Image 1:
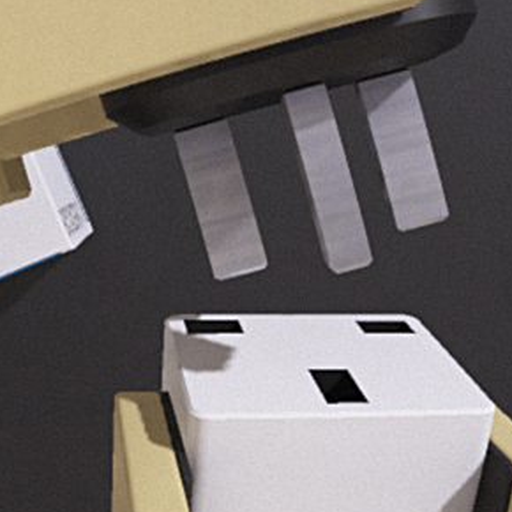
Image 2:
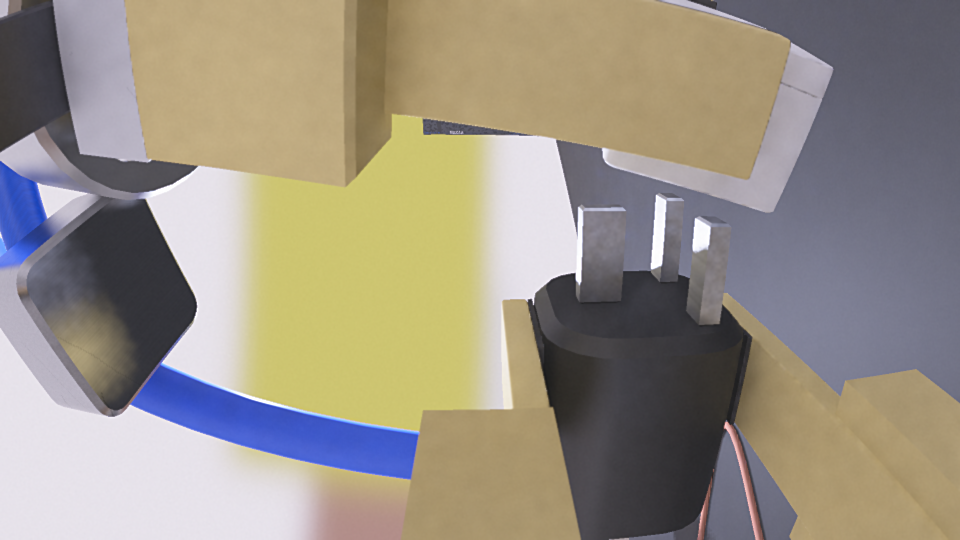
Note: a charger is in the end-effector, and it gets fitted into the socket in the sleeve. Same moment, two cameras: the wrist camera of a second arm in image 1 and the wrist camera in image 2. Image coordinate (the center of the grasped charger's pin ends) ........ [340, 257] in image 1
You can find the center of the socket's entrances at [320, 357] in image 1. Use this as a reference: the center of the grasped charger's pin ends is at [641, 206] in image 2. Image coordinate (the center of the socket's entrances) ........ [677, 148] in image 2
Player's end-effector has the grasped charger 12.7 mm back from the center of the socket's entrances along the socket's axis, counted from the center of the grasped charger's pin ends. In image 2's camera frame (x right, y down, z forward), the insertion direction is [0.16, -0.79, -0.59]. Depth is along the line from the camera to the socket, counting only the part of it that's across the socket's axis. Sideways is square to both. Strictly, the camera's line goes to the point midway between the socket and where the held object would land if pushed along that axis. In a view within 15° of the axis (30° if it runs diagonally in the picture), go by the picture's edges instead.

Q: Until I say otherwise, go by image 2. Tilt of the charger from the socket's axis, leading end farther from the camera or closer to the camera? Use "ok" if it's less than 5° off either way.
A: Farther

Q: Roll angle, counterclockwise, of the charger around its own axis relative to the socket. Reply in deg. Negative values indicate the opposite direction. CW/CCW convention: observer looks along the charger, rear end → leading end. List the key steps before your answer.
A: Across its leading end, its midline runs from [580, 206] to [699, 206]
Matched to the socket, that would run from [579, 204] to [702, 208]
So it's rolled about 9° clockwise
So: -9

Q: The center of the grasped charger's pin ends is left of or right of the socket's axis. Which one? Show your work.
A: Leading end at [641, 206], socket at [677, 148]
Gap along the axis ≈ 12.7 mm
Pushed straight in, it lands at [664, 143]
Its miss has a component of 14.1 px left
Scale that way ≈ 5.77 px/mm
Offset = 14.1 / 5.77 = 2.4 mm
So: Left

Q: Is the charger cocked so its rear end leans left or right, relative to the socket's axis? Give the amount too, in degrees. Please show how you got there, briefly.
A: Leading end at [641, 206]
50 mm back along its center line: [620, 435]
If it were straight, that would be at [568, 386]
The difference has a component of 65.0 px right
At about 4.34 px/mm, that's 65.0 / 4.34 = 15.0 mm
Its rear end leans asin(15.0 / 50) = 17° that way, so its leading end points left
So: 17° right
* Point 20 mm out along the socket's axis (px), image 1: [337, 185]
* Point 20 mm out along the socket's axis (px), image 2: [641, 243]
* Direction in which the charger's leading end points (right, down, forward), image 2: [-0.02, -0.95, -0.31]
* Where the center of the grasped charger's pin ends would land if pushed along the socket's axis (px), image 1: [329, 366]

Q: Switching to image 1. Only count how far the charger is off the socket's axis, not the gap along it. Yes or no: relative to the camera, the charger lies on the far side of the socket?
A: No

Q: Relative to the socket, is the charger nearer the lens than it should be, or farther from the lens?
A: Nearer
